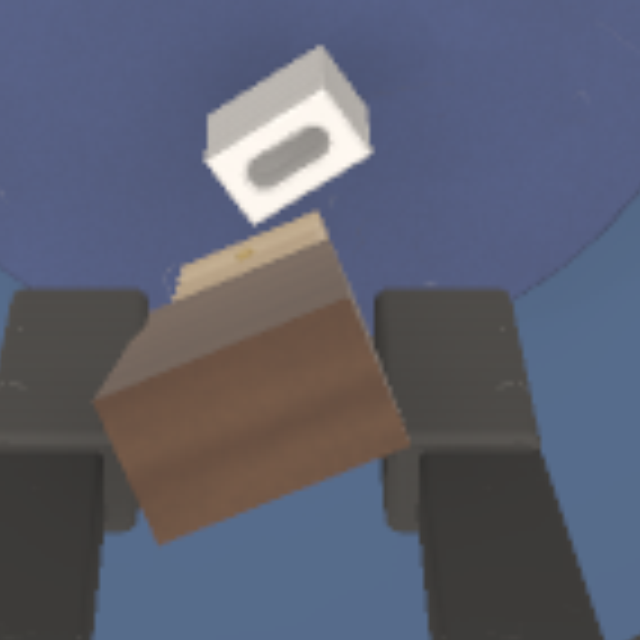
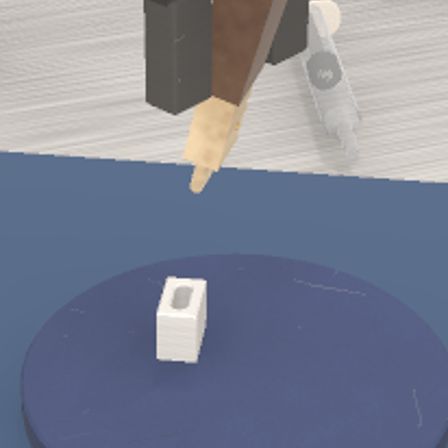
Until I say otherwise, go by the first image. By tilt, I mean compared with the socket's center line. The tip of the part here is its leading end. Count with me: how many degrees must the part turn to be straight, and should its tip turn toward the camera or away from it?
16 degrees, toward the camera.

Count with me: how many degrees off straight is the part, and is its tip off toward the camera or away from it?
16 degrees, away from the camera.

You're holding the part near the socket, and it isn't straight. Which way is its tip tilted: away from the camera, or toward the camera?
away

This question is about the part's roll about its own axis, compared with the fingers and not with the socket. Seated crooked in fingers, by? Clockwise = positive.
-23°

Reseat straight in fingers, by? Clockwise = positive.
+23°

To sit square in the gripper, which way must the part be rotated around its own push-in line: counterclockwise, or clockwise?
It must be rotated clockwise, by 23 degrees.

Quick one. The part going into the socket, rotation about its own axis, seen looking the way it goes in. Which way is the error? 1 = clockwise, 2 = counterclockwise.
1

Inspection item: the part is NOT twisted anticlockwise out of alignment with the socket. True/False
True

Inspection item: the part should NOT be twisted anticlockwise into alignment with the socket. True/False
False

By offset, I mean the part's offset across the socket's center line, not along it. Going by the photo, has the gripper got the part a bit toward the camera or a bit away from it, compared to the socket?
A bit toward the camera, 3 mm.

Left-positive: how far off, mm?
2 mm

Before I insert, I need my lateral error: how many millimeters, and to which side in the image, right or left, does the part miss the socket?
2 mm, left
